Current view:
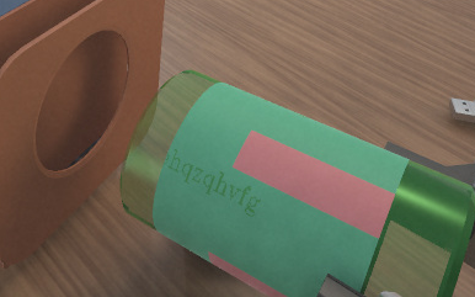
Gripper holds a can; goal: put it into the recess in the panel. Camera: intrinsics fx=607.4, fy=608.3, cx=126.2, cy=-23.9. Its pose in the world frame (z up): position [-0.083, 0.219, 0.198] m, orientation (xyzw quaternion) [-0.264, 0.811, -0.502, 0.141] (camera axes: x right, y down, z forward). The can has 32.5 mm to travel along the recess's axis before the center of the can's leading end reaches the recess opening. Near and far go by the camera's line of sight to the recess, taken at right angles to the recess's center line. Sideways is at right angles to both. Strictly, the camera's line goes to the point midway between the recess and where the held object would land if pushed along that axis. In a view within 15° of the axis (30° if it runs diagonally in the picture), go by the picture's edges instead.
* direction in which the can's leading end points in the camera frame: [-0.82, -0.29, 0.49]
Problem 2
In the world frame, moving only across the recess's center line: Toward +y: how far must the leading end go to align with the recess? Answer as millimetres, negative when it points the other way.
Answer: -1
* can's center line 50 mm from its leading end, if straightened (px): [301, 209]
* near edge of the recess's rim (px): [52, 83]
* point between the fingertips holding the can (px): [345, 232]
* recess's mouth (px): [88, 101]
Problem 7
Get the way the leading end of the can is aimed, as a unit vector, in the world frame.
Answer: [1.00, 0.00, 0.00]
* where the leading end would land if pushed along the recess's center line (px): [85, 102]
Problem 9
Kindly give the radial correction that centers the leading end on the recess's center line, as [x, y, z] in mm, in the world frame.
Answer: [0.0, -1.5, -0.5]
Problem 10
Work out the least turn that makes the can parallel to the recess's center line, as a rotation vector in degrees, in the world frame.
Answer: [0, 0, 0]
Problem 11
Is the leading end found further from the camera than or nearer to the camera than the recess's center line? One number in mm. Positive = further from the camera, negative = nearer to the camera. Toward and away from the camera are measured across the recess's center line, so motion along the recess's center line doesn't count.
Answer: -1
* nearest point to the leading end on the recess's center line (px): [162, 138]
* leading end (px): [160, 139]
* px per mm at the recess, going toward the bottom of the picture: 2.8
